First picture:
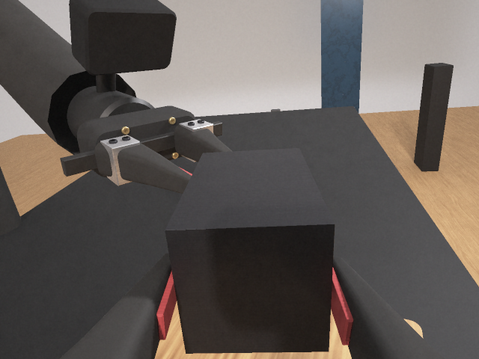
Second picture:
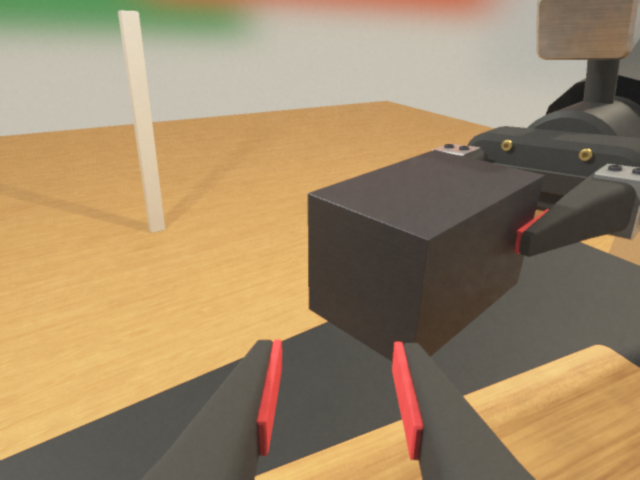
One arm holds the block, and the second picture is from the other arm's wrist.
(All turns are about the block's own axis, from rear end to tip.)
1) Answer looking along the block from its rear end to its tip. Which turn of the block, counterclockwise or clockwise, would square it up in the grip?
Clockwise

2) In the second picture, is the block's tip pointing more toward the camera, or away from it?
Toward

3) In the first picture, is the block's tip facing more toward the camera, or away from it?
Away

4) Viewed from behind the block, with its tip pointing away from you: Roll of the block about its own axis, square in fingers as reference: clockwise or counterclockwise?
Counterclockwise
